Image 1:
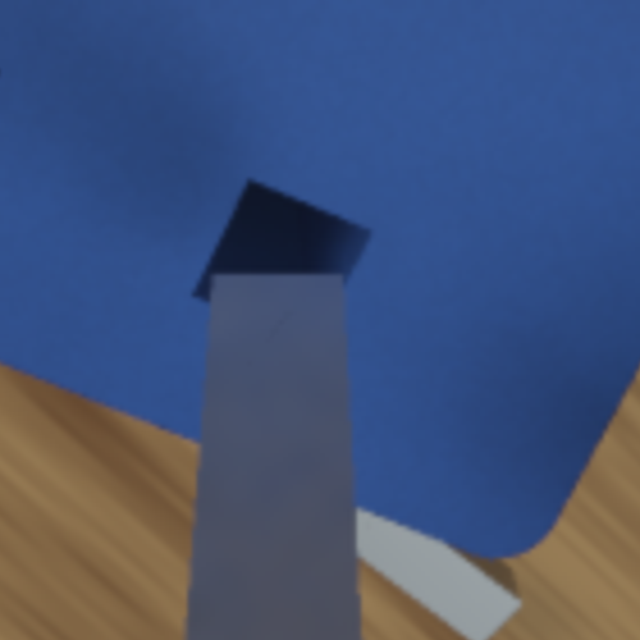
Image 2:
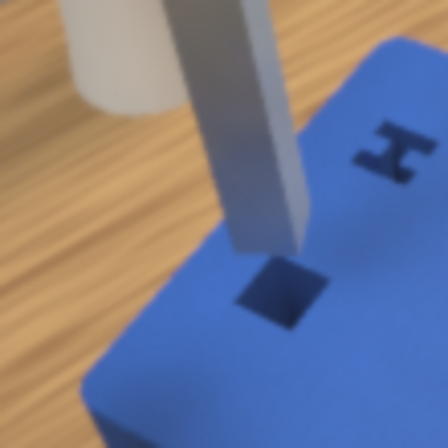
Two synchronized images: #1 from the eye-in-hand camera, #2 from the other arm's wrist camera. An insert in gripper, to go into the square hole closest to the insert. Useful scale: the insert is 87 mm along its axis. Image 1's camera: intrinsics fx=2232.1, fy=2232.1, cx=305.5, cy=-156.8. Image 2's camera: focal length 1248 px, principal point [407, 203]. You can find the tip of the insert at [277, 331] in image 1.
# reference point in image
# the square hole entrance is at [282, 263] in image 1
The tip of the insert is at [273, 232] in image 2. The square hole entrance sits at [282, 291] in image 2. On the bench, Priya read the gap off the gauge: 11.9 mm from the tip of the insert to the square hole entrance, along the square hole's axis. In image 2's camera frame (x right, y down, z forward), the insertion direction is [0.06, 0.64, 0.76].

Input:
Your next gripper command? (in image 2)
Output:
Tilt the insert's back end 3° toward the viewer, pivoting on its tip. Turn it 25° clockwise, as seen from its back end. Move the insert 0.6 mm to the left and 0.7 mm toward the viewer. Then slide it straight in.
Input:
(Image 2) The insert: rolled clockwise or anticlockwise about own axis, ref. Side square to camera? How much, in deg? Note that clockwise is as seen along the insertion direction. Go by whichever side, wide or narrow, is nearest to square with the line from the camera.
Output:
21° clockwise
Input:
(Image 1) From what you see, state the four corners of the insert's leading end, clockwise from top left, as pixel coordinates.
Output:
[219, 278], [335, 278], [335, 383], [220, 383]
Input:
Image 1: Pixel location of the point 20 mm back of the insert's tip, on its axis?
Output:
[276, 490]
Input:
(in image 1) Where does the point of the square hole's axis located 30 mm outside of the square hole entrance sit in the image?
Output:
[305, 470]
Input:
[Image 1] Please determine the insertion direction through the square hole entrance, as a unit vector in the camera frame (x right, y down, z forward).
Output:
[-0.06, -0.22, 0.97]
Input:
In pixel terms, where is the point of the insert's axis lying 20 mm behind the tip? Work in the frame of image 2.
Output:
[246, 121]
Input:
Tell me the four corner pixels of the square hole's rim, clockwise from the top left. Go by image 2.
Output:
[274, 252], [332, 279], [291, 331], [232, 302]
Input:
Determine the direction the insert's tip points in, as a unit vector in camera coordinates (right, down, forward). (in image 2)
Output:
[0.08, 0.68, 0.73]
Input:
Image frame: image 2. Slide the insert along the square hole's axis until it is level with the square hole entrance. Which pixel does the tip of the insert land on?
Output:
[286, 286]
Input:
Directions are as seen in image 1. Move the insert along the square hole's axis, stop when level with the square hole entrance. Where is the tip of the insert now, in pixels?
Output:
[270, 259]
